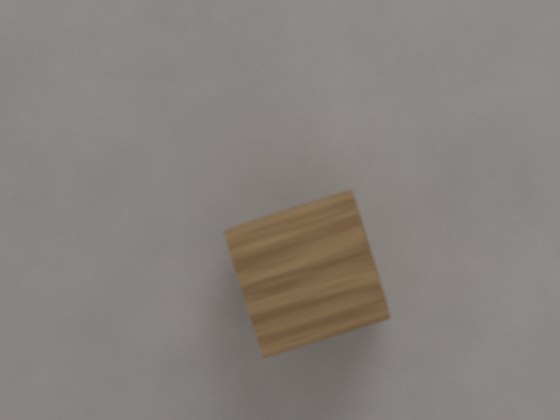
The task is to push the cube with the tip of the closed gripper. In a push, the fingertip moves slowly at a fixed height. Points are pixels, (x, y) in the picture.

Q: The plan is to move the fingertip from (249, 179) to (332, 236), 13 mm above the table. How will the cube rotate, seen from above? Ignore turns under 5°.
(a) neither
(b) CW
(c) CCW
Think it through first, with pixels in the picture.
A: In the picture, it goes mostly right.
The center of mass is at (310, 267).
The push's line passes above the center of mass.
Pushing right, above the center of mass, turns it clockwise.
Answer: b
